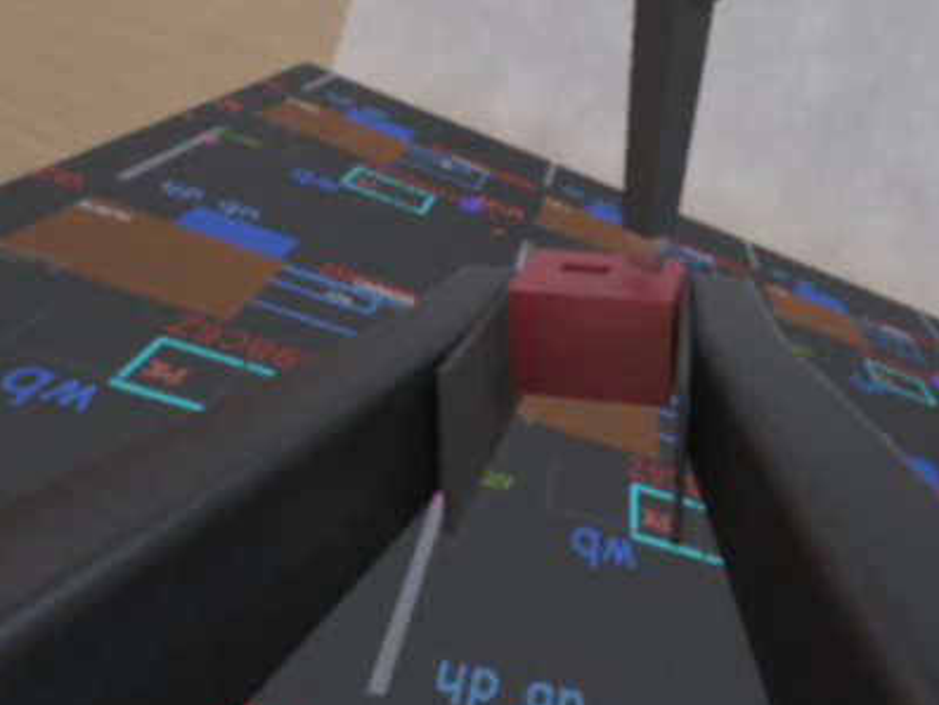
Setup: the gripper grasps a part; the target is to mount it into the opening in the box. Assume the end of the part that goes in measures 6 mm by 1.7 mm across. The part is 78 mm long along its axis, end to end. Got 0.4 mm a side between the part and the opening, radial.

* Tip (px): (643,267)
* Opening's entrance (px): (585,268)
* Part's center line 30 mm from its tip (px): (669,41)
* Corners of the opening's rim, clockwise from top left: (563,262), (611,265), (607,273), (559,270)
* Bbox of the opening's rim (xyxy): [559, 262, 611, 273]
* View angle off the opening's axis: 64°
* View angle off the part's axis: 71°
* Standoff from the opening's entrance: 1 mm
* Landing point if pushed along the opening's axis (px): (643,276)
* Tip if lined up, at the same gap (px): (585,259)
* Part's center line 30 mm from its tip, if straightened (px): (644,41)

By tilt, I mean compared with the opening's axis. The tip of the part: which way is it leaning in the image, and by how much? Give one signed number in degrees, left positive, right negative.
6°

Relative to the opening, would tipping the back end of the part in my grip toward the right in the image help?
No

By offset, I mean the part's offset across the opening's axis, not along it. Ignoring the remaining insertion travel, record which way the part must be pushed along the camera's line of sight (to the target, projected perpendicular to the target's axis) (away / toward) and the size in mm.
Away, 3 mm

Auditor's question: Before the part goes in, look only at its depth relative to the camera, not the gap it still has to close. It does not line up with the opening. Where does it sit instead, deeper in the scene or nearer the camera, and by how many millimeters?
Nearer the camera, 3 mm

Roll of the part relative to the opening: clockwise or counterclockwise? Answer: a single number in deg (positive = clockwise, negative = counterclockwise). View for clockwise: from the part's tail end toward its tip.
42

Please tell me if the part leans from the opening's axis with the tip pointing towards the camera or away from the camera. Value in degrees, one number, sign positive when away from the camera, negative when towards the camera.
-6
